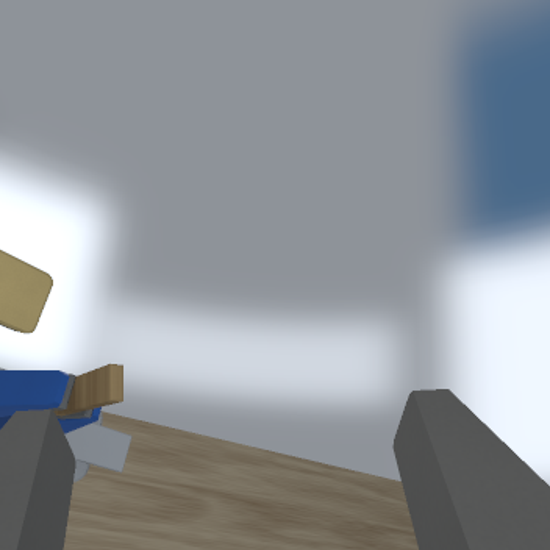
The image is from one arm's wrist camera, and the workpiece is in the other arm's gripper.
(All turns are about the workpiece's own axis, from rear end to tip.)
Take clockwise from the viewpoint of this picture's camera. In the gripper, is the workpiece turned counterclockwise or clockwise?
Counterclockwise
